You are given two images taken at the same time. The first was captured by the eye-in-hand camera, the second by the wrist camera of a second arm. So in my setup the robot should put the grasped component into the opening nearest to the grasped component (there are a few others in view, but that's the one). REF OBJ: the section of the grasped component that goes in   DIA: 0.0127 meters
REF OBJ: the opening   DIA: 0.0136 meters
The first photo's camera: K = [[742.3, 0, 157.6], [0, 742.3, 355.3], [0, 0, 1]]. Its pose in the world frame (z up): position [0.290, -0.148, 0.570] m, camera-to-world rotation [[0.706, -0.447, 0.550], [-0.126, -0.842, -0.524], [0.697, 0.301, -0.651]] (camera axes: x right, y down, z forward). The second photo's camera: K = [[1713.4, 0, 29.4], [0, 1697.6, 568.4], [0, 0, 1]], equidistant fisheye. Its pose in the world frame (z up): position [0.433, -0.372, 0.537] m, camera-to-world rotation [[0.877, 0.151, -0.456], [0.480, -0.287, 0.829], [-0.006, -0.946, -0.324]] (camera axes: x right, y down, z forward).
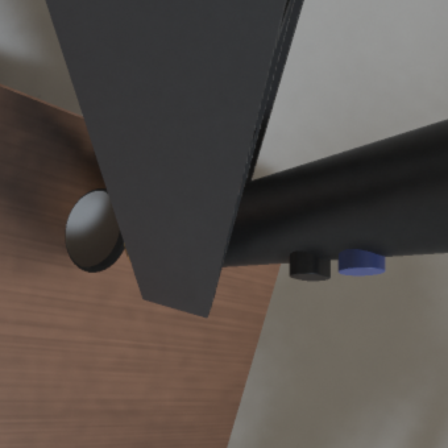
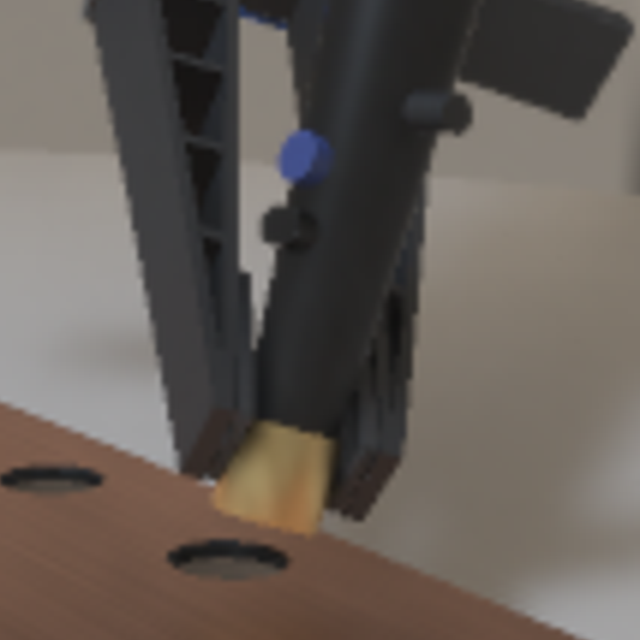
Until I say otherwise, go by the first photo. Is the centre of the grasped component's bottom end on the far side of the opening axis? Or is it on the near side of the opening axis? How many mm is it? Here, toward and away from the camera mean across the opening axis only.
Far side, 6.2 mm
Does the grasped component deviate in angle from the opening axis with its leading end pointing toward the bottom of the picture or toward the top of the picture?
Down
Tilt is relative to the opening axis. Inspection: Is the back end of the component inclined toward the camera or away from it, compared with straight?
The back end is inclined 3° toward the camera.
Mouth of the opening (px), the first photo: (98, 231)
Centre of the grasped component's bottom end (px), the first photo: (148, 243)
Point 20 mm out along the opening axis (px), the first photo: (182, 255)
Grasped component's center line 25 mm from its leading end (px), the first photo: (267, 221)
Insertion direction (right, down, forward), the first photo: [-0.70, -0.30, 0.65]
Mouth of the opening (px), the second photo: (228, 559)
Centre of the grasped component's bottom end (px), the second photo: (263, 521)
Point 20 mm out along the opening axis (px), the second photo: (233, 394)
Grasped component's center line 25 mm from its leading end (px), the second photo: (321, 310)
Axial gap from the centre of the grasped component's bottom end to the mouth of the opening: 6.3 mm
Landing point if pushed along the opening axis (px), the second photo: (261, 573)
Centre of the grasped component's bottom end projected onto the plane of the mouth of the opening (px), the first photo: (124, 236)
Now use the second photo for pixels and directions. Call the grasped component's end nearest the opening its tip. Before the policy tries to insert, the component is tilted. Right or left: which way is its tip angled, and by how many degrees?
Left, 14 degrees
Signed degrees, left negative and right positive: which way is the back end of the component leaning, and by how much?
+14°
